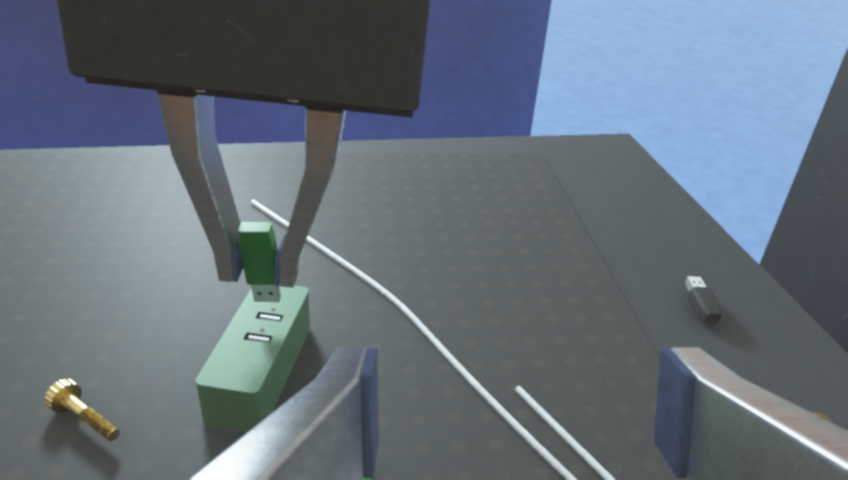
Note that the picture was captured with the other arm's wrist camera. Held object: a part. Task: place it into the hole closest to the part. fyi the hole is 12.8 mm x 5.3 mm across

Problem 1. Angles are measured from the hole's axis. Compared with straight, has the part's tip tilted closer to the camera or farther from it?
Farther from the camera.
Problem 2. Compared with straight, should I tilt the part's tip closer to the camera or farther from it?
Closer to the camera.
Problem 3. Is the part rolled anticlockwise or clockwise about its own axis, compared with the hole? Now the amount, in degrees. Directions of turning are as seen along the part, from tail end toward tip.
8° anticlockwise
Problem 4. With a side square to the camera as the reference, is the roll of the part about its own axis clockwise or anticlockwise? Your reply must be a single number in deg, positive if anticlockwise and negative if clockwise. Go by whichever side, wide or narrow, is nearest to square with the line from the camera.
-17
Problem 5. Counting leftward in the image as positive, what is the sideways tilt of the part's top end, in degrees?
4°
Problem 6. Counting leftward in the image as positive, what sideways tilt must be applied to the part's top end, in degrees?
-4°
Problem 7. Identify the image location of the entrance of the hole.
(269, 316)
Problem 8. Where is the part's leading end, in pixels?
(267, 299)
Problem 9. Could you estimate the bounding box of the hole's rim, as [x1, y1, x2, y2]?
[254, 311, 284, 322]
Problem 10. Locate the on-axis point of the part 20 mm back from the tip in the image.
(261, 266)
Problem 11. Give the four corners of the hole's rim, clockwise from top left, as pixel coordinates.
(258, 311), (284, 315), (280, 322), (254, 318)
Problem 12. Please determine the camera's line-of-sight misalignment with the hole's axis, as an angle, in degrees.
50
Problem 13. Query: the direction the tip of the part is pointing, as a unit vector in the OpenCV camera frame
[-0.01, 0.80, 0.60]
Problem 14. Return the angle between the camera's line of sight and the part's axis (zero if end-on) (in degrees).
50
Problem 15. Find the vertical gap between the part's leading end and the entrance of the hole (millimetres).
11
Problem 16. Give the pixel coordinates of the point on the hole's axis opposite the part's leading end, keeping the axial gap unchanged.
(267, 299)
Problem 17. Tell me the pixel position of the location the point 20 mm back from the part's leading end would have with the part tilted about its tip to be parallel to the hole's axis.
(264, 265)
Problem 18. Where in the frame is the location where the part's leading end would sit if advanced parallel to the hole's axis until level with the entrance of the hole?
(269, 316)
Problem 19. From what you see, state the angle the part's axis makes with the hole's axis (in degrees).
4
